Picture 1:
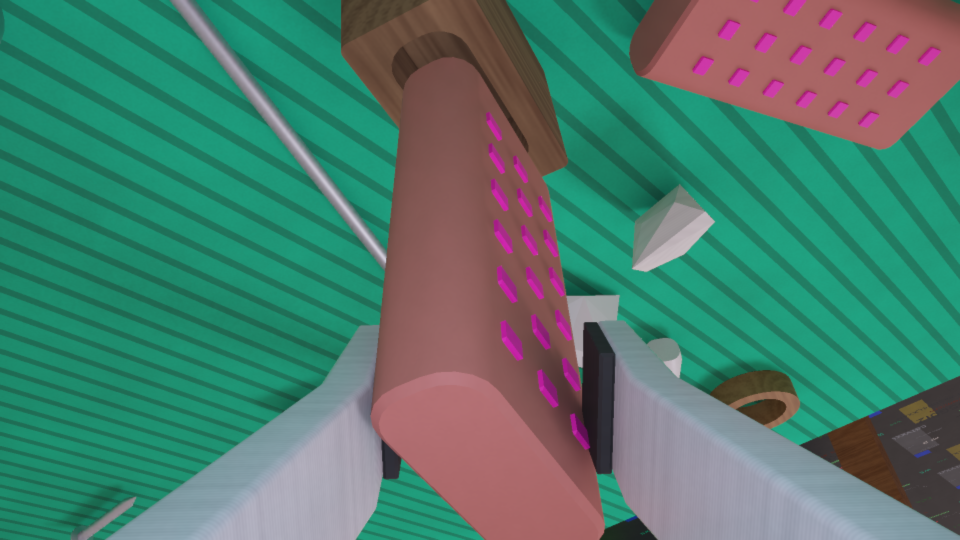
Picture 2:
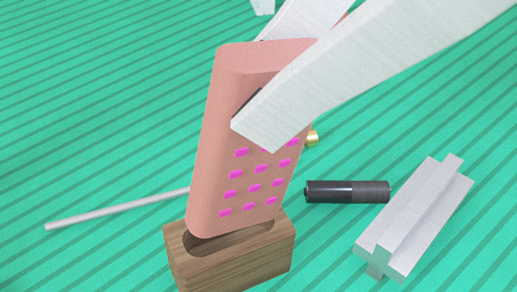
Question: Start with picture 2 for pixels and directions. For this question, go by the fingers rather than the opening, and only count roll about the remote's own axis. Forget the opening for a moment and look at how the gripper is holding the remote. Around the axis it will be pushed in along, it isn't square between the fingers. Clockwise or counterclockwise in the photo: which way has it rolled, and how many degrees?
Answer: counterclockwise, 29 degrees
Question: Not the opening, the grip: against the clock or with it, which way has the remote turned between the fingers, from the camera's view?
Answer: against
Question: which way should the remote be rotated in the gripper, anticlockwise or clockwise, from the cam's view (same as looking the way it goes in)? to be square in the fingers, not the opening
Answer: clockwise
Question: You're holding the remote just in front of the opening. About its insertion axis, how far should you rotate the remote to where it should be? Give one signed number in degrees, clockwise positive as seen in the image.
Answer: +2°
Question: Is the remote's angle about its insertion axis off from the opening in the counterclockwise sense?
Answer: Yes.
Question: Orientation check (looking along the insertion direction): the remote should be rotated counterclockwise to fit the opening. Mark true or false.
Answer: False
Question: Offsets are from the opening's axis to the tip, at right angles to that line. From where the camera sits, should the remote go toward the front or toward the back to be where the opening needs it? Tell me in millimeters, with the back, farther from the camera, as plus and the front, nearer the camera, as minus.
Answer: +2.1 mm
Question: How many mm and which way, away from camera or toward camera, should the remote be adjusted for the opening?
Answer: 2.1 mm away from the camera.
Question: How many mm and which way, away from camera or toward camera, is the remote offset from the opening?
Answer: 2.1 mm toward the camera.
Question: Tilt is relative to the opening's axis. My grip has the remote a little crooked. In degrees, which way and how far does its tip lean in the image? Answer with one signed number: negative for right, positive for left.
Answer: 11°
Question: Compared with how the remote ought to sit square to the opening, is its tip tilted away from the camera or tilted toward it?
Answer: Toward it
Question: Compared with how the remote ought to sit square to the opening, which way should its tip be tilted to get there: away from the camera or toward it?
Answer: Away from the camera
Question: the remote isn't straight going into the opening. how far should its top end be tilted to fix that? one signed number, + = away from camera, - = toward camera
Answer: -4°
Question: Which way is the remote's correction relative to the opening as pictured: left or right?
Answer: Left
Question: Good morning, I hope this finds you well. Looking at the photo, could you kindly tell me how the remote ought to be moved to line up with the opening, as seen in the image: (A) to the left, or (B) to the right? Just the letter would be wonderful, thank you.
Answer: A
